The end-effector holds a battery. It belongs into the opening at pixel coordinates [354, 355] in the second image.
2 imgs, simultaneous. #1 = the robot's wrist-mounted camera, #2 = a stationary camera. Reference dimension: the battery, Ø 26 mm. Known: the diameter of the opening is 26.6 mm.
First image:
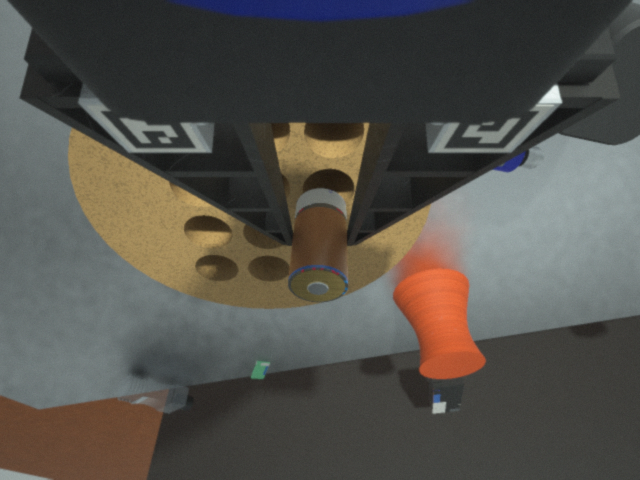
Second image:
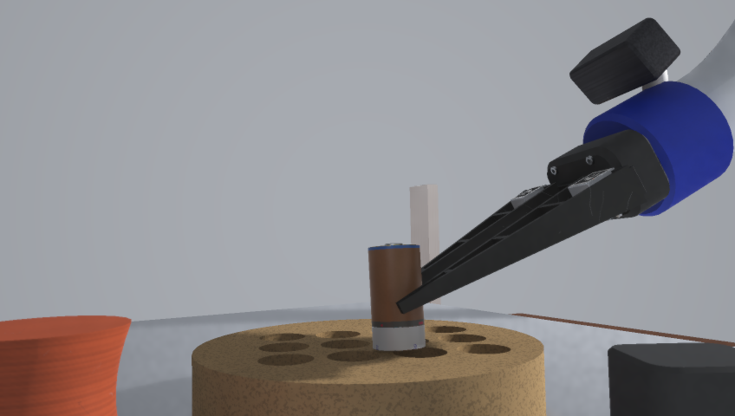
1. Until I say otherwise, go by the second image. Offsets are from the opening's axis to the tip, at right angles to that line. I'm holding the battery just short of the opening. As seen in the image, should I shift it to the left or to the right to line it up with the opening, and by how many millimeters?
To the left, 21.9 mm

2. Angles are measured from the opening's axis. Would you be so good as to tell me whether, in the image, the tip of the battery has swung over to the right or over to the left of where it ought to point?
It has swung 2° over to the right.

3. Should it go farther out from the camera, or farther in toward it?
Farther in toward the camera, 7.2 mm.

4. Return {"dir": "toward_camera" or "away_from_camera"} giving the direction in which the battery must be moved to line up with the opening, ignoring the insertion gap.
{"dir": "toward_camera"}

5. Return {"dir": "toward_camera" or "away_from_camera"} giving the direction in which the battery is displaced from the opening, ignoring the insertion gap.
{"dir": "away_from_camera"}

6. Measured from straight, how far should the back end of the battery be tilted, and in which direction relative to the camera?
3°, toward the camera

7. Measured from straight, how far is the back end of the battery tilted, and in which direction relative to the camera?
3°, away from the camera

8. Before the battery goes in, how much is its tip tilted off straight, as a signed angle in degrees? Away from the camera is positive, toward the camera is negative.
-3°
